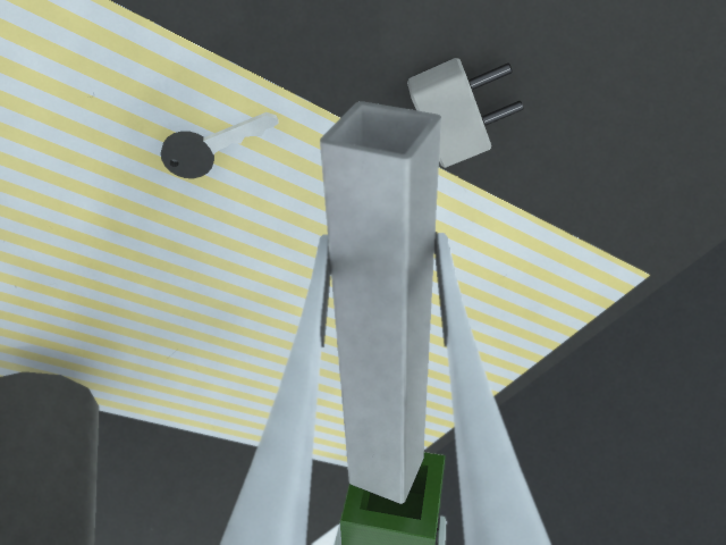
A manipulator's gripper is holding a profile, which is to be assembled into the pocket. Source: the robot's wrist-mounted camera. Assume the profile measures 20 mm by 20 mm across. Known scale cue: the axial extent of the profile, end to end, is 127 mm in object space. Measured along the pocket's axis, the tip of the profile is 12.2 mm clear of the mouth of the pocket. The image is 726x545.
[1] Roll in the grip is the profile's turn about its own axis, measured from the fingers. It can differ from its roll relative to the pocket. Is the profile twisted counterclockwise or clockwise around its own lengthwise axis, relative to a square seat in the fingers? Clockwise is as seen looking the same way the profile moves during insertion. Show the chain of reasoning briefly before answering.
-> Across its tip, its midline runs from (359, 458) to (414, 479)
Square in the fingers, that would run from (357, 468) to (416, 468)
So it's rolled about 23° clockwise
Final answer: Clockwise

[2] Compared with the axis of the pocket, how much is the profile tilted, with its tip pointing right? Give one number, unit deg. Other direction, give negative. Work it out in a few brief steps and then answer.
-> Tip at (386, 468)
50 mm back along its center line: (385, 371)
If it were straight, that would be at (387, 371)
The difference has a component of 2.5 px left
At about 3.49 px/mm, that's 2.5 / 3.49 = 0.7 mm
Its rear end leans asin(0.7 / 50) = 1° that way, so its tip points right
Final answer: 1

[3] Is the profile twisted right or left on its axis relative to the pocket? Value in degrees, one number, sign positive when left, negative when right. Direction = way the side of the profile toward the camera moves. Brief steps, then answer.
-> Across its tip, its midline runs from (359, 458) to (414, 479)
Matched to the pocket, that would run from (357, 464) to (416, 473)
So it's rolled about 13° left
Final answer: 13

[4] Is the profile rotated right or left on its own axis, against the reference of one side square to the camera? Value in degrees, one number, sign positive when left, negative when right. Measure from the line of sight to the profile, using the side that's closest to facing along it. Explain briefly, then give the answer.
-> Across its tip, its midline runs from (359, 458) to (414, 479)
Square to the camera, that would run from (357, 468) to (416, 468)
So it's rolled about 23° left
Final answer: 23

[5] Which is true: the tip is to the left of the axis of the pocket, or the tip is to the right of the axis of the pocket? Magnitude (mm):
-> 2.9 mm left

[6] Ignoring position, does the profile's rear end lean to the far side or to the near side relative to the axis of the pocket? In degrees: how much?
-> 0°
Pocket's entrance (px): (394, 486)
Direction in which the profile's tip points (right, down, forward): [0.03, 0.76, 0.65]
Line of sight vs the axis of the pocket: 31°
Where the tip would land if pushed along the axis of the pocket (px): (386, 488)
